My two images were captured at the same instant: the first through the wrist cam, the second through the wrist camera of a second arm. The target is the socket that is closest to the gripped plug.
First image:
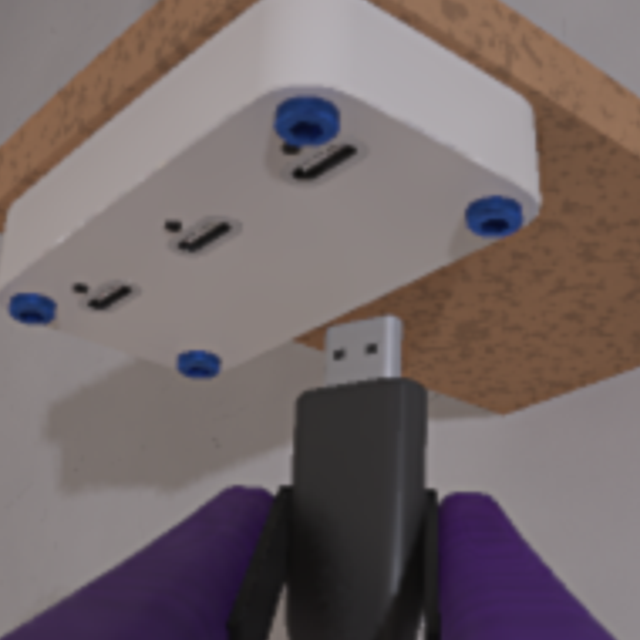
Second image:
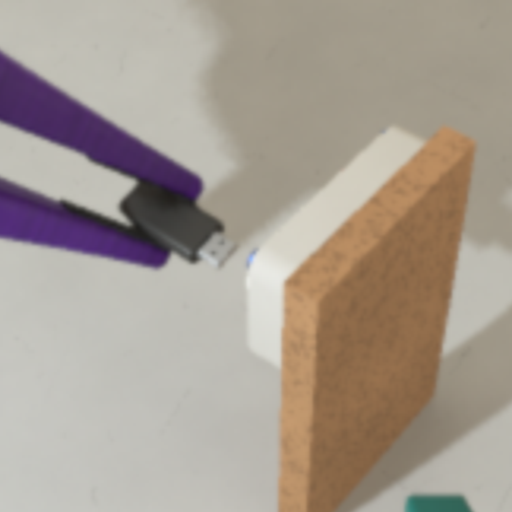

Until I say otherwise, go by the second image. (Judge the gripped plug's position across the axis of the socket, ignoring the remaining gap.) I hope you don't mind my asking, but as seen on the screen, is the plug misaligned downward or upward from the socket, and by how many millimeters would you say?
Downward, 3.0 mm
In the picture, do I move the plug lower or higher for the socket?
Move it higher in the picture.
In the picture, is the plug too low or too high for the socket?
It's too low in the picture.
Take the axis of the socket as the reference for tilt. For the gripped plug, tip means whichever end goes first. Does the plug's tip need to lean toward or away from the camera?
It needs to lean away from the camera.
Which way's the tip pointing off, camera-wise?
Toward the camera.
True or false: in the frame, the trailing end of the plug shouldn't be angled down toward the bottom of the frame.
False
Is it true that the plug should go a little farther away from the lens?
No
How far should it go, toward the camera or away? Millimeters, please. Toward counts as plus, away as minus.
+6.0 mm
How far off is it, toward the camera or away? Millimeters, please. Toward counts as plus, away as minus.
-6.0 mm
